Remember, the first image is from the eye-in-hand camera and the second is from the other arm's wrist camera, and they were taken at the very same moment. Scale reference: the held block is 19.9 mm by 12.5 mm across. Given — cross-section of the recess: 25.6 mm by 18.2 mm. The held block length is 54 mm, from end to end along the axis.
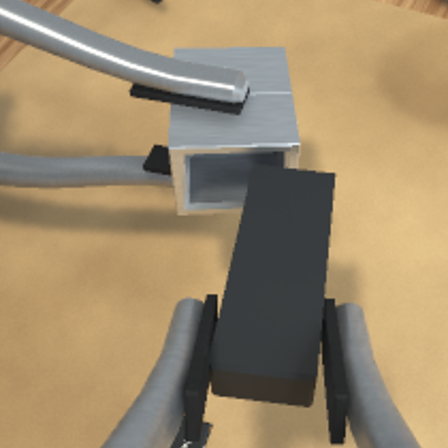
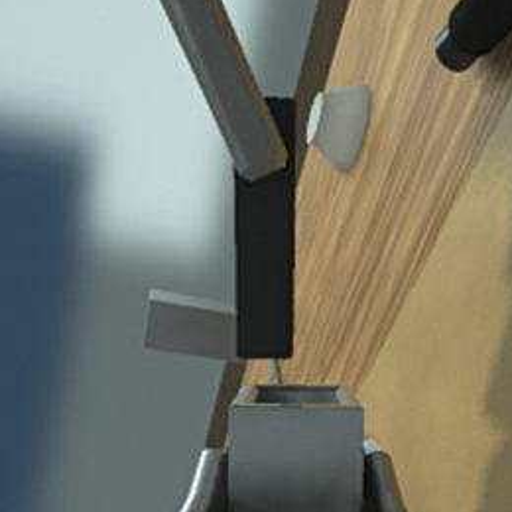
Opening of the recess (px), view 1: x=235, y=181
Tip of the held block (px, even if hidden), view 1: x=293, y=184
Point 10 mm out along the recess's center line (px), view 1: x=237, y=210
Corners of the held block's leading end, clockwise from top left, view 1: x=257, y=164, x=331, y=173, x=327, y=202, x=257, y=194
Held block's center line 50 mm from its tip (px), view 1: x=264, y=368
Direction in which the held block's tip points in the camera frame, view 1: [0.10, -0.71, 0.69]
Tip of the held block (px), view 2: x=267, y=348
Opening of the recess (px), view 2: x=297, y=393
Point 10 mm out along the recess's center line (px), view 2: x=298, y=347
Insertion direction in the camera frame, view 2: [-0.02, 1.00, 0.07]
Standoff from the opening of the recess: 9 mm
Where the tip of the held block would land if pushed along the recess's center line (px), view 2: x=266, y=384
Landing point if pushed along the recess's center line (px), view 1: x=290, y=159
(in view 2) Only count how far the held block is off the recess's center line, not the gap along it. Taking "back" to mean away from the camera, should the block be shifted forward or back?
forward
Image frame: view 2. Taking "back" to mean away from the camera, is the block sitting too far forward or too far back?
too far back
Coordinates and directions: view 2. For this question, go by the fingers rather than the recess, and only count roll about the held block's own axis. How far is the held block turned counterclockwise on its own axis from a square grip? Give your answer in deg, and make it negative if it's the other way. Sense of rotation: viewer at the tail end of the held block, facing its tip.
0
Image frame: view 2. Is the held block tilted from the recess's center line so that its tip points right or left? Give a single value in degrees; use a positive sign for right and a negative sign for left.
0
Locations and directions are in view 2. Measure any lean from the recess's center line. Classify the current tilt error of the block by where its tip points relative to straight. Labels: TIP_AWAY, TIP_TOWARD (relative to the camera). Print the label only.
TIP_AWAY
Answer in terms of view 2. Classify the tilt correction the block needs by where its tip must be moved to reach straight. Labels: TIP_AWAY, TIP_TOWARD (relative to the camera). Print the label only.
TIP_TOWARD
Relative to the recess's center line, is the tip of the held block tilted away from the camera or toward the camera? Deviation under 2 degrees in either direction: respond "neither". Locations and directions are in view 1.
neither
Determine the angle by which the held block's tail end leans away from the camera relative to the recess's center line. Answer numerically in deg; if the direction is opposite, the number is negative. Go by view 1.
-1
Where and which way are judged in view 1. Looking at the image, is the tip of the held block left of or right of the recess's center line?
Right
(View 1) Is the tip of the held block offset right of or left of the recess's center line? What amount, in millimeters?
Right, 15 mm
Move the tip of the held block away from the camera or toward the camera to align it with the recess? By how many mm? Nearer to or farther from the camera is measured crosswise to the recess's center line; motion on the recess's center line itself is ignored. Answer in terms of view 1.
Away, 6 mm
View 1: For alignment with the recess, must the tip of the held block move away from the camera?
Yes
